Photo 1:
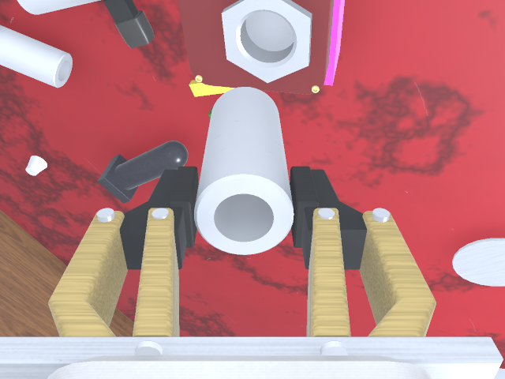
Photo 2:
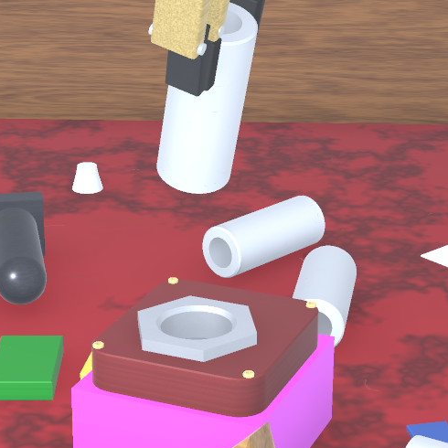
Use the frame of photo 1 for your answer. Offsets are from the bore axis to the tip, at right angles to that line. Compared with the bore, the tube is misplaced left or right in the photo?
Right
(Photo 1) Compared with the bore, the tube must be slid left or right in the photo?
Left
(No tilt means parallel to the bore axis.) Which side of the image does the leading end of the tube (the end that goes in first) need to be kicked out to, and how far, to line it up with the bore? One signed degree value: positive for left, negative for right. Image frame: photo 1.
-8°
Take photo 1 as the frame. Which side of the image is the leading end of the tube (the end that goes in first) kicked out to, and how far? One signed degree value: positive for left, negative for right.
8°
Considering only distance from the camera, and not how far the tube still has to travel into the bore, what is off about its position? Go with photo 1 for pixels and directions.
It is too close to the camera
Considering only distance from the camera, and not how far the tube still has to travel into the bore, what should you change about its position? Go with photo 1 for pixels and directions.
Move it farther from the camera
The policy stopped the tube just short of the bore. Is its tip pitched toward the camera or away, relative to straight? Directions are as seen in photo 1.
Its tip is pitched away from the camera.
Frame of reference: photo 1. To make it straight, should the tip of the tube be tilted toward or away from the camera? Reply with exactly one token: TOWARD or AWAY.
TOWARD
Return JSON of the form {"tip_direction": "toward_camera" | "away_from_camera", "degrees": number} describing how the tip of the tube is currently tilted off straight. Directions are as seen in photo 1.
{"tip_direction": "away_from_camera", "degrees": 20}
